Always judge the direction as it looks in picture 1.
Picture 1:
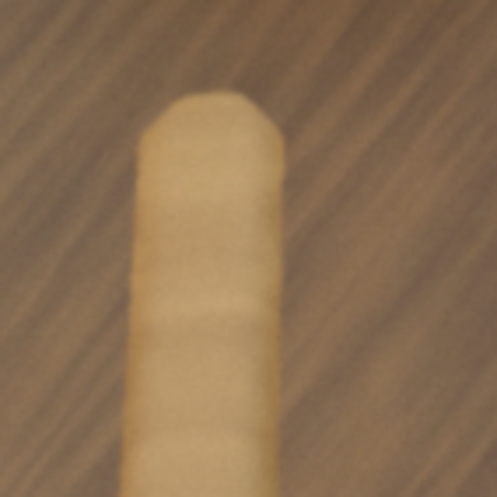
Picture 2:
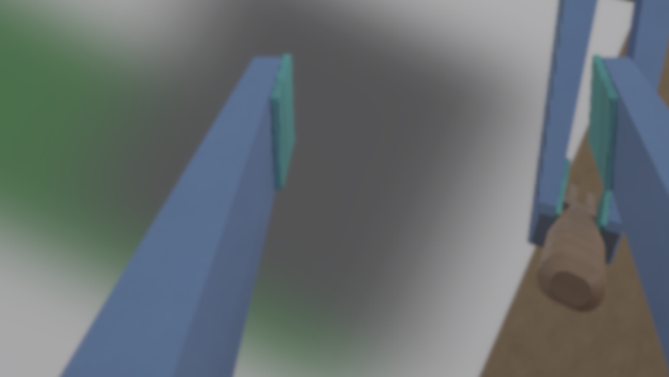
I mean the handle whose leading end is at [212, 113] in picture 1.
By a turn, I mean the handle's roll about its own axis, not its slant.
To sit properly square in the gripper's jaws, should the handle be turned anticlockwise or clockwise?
clockwise
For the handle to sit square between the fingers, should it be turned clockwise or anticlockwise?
clockwise
